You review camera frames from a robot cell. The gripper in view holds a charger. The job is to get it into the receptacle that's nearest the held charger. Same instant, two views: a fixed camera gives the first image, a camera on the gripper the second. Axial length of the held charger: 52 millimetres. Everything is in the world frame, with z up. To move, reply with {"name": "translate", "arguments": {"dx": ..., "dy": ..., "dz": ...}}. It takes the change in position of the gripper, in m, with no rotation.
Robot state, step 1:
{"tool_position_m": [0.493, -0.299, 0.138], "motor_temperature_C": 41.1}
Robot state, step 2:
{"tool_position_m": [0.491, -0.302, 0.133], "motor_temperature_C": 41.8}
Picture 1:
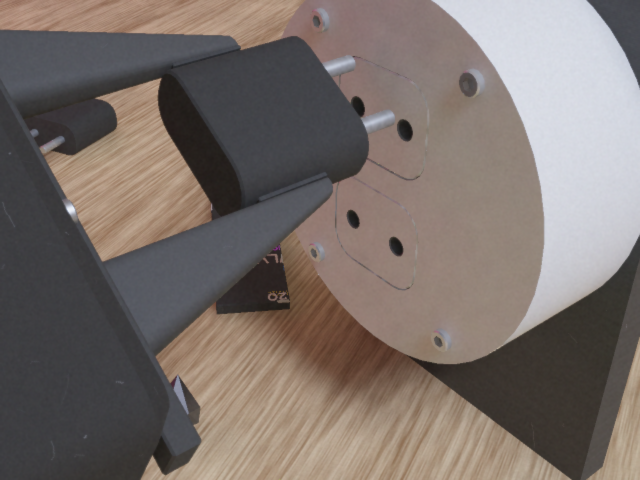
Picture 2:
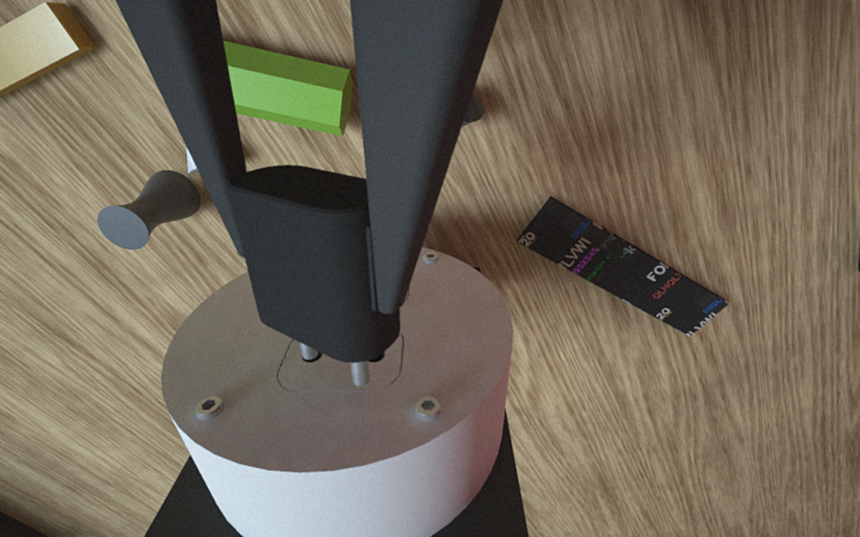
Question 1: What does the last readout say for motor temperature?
41.8 C
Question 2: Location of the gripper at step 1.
[0.493, -0.299, 0.138]
